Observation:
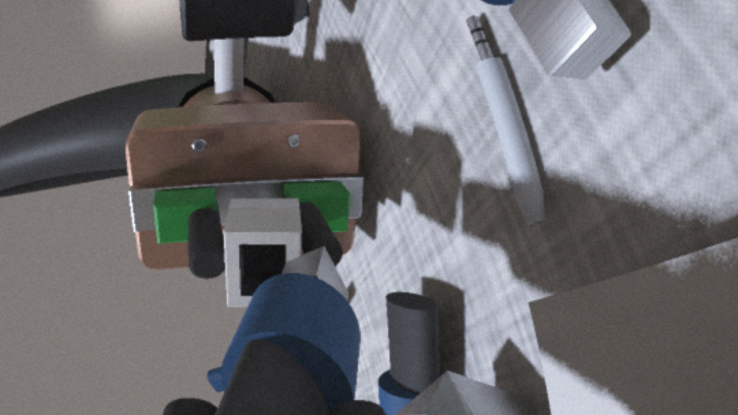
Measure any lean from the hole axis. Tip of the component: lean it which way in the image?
Left

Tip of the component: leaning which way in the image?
Right

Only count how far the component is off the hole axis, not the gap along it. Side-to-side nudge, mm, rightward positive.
-15.0 mm

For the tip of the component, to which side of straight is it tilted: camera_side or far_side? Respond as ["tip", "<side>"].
["tip", "far_side"]

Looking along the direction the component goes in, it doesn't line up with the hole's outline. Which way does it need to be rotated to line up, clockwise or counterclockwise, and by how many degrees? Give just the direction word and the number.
clockwise 30

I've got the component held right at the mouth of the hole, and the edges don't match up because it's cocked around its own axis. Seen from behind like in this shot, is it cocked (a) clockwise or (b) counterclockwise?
b

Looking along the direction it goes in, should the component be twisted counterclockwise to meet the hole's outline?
No.
